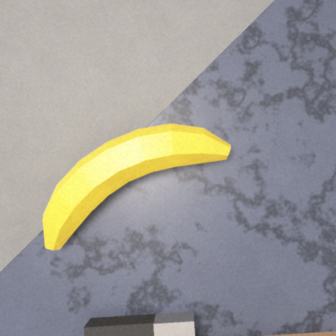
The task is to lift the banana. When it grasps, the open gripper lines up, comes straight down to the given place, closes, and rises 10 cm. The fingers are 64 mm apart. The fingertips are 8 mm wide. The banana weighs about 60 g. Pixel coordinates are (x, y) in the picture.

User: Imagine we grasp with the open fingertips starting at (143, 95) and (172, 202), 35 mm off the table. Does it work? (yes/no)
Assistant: no
